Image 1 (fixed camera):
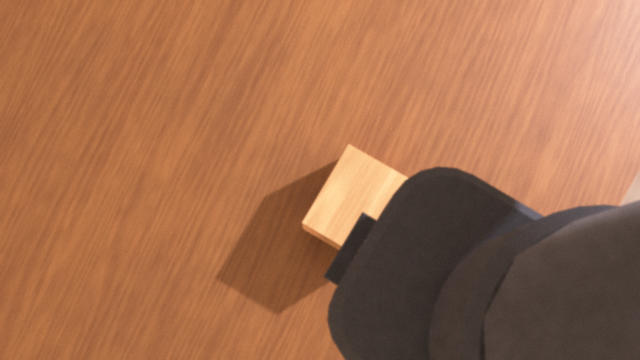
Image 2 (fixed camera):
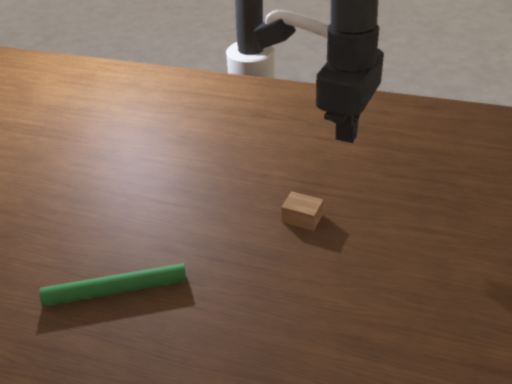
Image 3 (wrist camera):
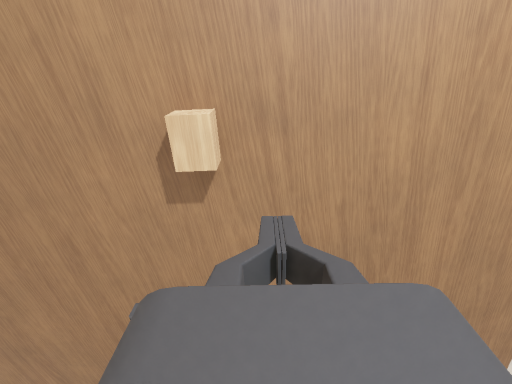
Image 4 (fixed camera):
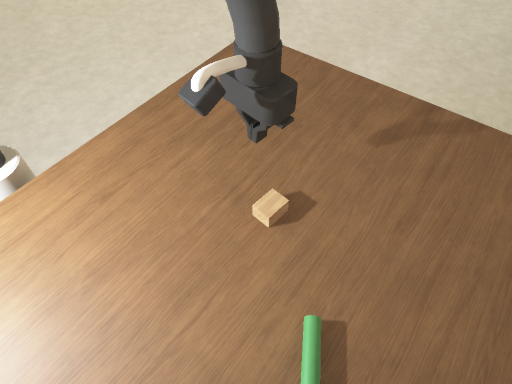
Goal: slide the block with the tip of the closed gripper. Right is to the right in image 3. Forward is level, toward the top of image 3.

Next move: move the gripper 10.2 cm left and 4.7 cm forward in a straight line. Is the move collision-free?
Yes.
